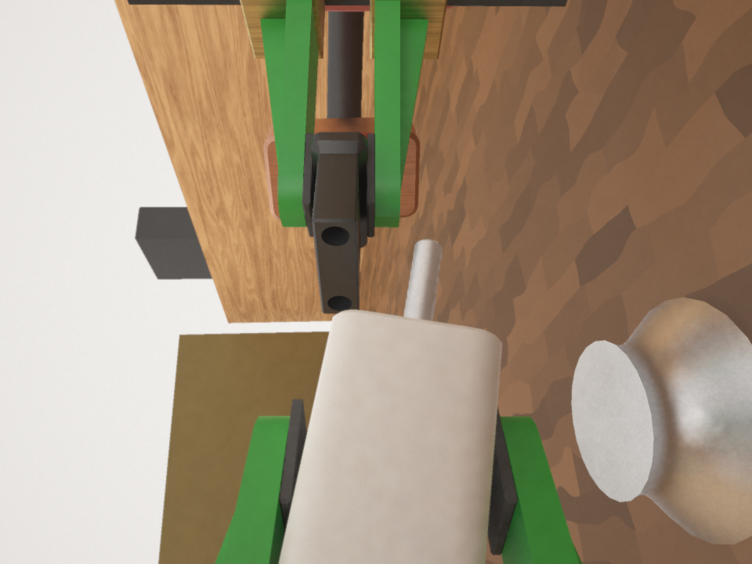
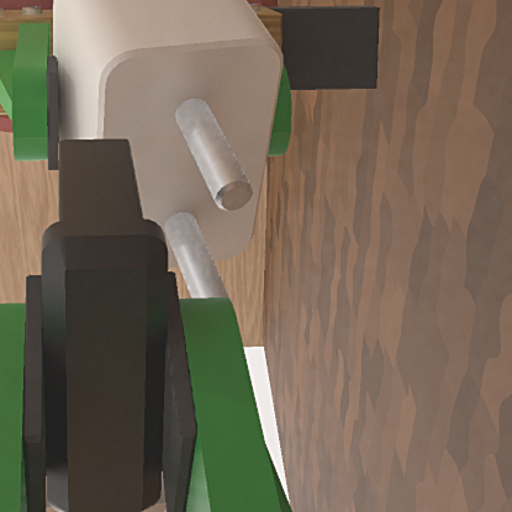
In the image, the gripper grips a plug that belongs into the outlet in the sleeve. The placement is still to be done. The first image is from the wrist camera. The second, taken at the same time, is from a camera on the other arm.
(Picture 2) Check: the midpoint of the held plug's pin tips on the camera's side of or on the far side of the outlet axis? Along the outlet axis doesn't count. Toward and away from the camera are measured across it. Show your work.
Picture 2: leading end at (226, 260), outlet at (94, 246)
Picture 1: leading end at (425, 271), outlet at (337, 272)
Let g be the gap along the axis, d the offset away from picture 2's camera, and s the offset to the right in picture 2
s ≈ 14.4 mm
In picture 2 it looks -2.7 mm out along the axis: 0.53 g - 0.84 d + 0.11 s = -2.7
In picture 1 it looks -0.9 mm out along the axis: 0.77 g - 0.64 d + 0.08 s = -0.9
Solving: g = 3.3 mm, d = 7.2 mm
Answer: Far side

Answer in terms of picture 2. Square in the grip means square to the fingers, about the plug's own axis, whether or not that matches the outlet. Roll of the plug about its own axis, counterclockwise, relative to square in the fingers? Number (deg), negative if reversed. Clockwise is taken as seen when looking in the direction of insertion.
1

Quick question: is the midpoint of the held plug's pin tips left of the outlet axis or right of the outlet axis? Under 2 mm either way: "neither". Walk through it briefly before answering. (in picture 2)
Leading end at (226, 260), outlet at (94, 246)
Gap along the axis ≈ 3.4 mm
Pushed straight in, it lands at (231, 276)
Its miss has a component of 128.7 px right
Scale that way ≈ 8.96 px/mm
Offset = 128.7 / 8.96 = 14.4 mm
Answer: Right

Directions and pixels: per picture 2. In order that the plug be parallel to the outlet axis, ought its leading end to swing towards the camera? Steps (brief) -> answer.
Leading end at (226, 260)
30 mm back along its center line: (157, 107)
If it were straight, that would be at (189, 147)
The difference has a component of 49.1 px towards the camera
At about 6.24 px/mm, that's 49.1 / 6.24 = 7.9 mm
Its tail end leans asin(7.9 / 30) = 15° that way, so its leading end points away from the camera
Answer: Yes

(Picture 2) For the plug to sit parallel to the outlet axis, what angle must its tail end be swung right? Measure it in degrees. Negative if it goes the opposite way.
7
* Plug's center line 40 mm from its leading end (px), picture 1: (388, 516)
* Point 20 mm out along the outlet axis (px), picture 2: (87, 164)
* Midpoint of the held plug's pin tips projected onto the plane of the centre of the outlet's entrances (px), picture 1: (424, 256)

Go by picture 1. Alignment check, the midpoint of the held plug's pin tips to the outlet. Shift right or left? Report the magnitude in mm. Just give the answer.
Left, 15.6 mm

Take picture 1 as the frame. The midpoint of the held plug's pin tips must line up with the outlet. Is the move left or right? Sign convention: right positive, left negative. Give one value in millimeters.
-15.6
